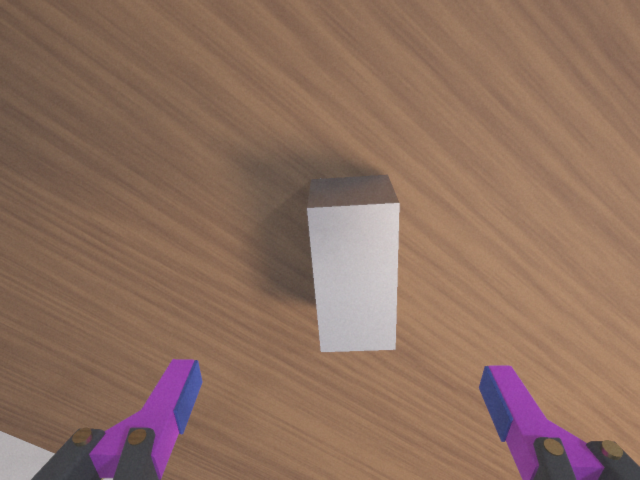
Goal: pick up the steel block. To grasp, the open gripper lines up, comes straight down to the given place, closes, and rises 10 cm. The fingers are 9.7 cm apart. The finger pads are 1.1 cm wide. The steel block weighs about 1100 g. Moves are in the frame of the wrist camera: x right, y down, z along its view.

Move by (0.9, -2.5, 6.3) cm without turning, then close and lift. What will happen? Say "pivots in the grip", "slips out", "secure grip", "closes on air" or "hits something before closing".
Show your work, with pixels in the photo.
Open fingertips: (256, 280) and (447, 282)
Their height above the table: 3.4 cm
Way in: clear.
The fingers overlap it by 0.5 cm from their tips.
Width at the pads: 4.1 cm
Once gripped, the pads press on it head-on.
Weight: about 1100 g
Center of mass: (353, 265), 0.1 cm horizontally from the middle of where it's gripped
The pads can hold that.
Answer: secure grip

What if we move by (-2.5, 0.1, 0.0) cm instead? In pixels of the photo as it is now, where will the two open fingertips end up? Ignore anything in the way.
(129, 372) and (408, 378)
